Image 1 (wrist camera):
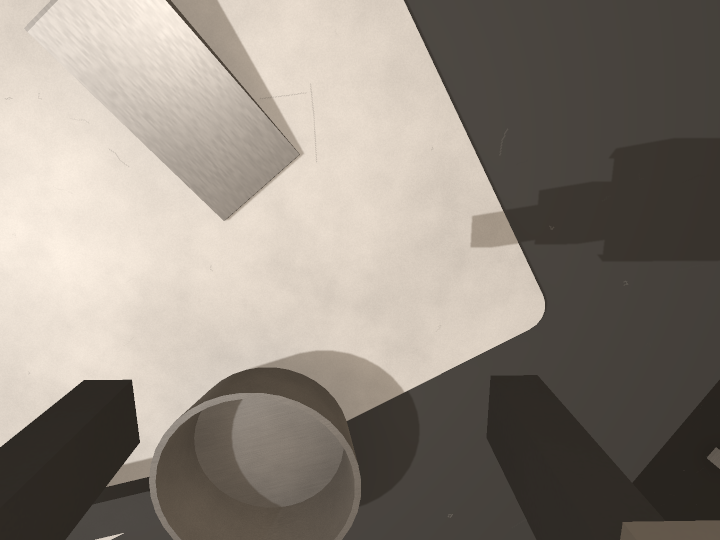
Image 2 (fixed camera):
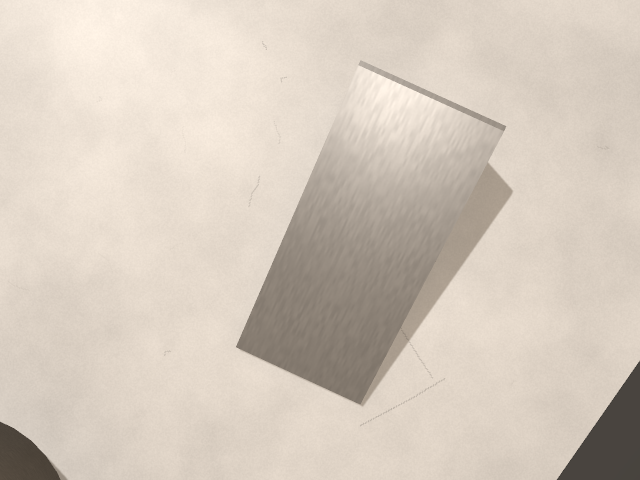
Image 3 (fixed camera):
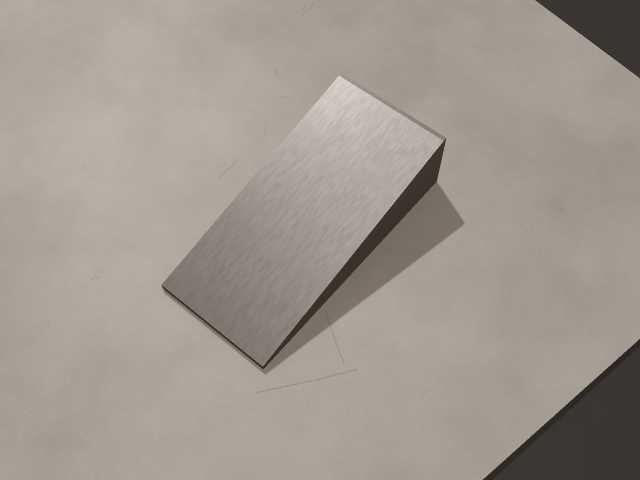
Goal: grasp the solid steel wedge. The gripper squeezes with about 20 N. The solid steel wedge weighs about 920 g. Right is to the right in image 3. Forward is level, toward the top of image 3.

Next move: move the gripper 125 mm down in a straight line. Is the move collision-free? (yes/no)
yes
